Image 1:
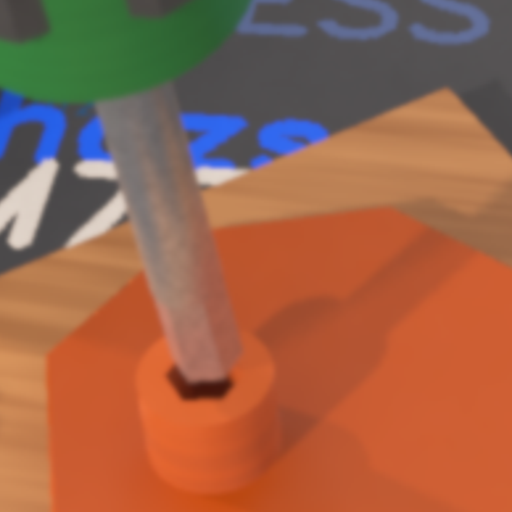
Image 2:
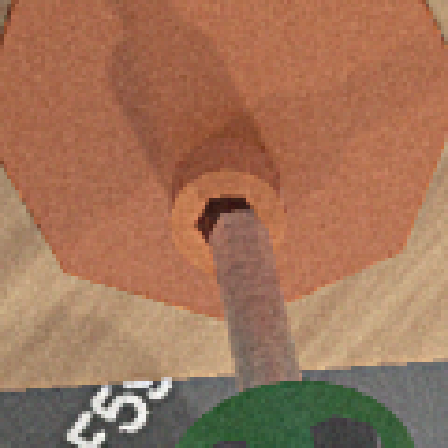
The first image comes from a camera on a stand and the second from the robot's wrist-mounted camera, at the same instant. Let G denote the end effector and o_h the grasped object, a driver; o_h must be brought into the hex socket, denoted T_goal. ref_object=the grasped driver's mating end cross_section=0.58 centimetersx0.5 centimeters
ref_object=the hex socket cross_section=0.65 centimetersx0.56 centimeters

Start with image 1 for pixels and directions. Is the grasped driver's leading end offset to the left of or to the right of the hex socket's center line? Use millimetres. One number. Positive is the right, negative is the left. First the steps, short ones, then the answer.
Leading end at (208, 356), hex socket at (204, 374)
Gap along the axis ≈ 2.7 mm
Pushed straight in, it lands at (211, 380)
Its miss has a component of 6.3 px to the right
Scale that way ≈ 12.55 px/mm
Offset = 6.3 / 12.55 = 0.5 mm
Answer: 0.5

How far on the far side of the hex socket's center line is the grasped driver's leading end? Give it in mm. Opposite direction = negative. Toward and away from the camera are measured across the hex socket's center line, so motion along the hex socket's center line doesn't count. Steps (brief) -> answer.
Image 1: leading end at (208, 356), hex socket at (204, 374)
Image 2: leading end at (238, 232), hex socket at (228, 223)
Let g be the gap along the axis, d the offset away from image 1's camera, and s the offset to the right in image 1
s ≈ 0.5 mm
In image 1 it looks 1.3 mm out along the axis: 0.69 g + 0.72 d = 1.3
In image 2 it looks 0.9 mm across the axis (right is positive): -0.95 d + 0.32 s = 0.9
Solving: g = 2.7 mm, d = -0.8 mm
Answer: -0.8

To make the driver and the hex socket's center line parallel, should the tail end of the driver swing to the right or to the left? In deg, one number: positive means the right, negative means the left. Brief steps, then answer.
Leading end at (208, 356)
30 mm back along its center line: (137, 107)
If it were straight, that would be at (166, 69)
The difference has a component of 34.0 px to the left
At about 13.81 px/mm, that's 34.0 / 13.81 = 2.5 mm
Its tail end leans asin(2.5 / 30) = 5° that way, so its leading end points to the right
Answer: 5

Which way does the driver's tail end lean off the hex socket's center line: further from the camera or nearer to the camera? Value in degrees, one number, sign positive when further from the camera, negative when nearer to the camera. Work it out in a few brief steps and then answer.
If it were straight, the driver would be seen about 44° from end-on
It's seen about 38° from end-on
Its tail end leans 44 - 38 = 6° nearer to the camera, so its leading end points further from the camera
Answer: -6
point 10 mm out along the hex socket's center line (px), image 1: (191, 284)
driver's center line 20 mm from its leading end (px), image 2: (261, 343)
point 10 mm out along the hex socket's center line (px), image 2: (230, 266)
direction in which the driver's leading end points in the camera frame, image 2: [-0.18, -0.57, 0.80]
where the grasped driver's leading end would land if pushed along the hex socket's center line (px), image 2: (237, 221)

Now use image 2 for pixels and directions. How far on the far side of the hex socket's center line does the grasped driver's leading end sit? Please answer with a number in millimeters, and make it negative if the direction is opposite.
-0.2

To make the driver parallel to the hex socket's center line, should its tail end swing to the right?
no

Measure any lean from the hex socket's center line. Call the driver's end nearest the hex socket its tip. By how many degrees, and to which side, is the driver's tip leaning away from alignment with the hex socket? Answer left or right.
4 degrees, left

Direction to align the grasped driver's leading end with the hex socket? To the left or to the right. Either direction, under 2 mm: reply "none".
none
